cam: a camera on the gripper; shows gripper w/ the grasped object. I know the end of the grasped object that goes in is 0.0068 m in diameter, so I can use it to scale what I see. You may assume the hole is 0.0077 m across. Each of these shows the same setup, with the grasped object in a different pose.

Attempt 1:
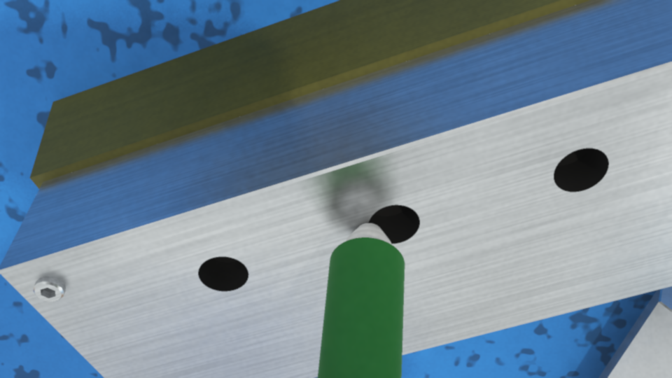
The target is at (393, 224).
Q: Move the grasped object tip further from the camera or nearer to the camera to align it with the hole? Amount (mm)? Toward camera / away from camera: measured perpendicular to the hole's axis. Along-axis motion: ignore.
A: 0 mm

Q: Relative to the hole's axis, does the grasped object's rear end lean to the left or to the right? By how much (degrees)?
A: left, 9 degrees

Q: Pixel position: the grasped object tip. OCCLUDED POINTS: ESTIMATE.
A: (369, 232)

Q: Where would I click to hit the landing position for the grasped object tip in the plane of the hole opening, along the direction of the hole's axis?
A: (368, 230)

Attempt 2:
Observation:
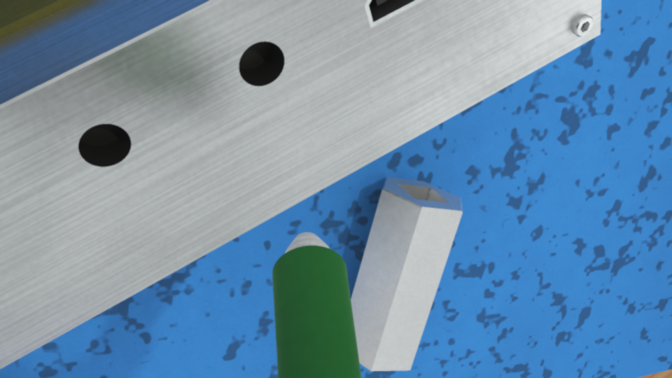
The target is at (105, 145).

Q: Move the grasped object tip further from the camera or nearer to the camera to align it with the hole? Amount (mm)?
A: nearer, 14 mm

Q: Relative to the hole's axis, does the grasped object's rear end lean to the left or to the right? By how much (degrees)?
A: left, 19 degrees

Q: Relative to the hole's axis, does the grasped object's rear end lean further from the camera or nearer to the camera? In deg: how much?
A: nearer, 5 degrees

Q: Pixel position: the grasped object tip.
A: (306, 241)

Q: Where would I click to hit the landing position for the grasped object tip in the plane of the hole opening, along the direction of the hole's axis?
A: (254, 158)

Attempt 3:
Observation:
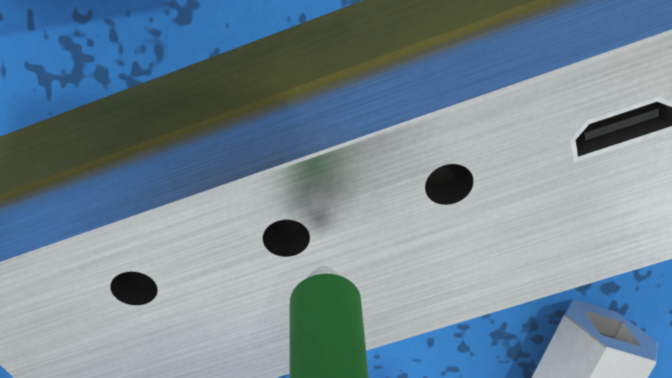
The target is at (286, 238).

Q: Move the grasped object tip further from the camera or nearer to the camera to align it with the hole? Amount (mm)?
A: nearer, 2 mm

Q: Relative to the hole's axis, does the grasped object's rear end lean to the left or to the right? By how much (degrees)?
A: left, 2 degrees

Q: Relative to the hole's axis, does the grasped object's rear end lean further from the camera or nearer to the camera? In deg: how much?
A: nearer, 5 degrees

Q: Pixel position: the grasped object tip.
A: (324, 275)

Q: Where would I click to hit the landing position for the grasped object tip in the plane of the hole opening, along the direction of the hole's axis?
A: (321, 247)

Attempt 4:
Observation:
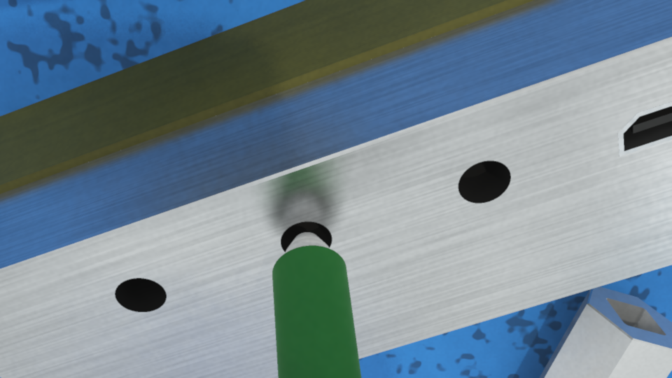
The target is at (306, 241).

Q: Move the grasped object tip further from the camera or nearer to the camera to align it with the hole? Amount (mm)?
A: 0 mm

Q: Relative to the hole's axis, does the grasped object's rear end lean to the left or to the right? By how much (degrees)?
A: 0 degrees

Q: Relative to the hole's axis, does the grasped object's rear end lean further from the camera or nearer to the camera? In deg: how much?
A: 0 degrees

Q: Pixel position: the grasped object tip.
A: (306, 241)

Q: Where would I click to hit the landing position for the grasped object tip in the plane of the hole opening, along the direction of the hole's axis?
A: (306, 241)
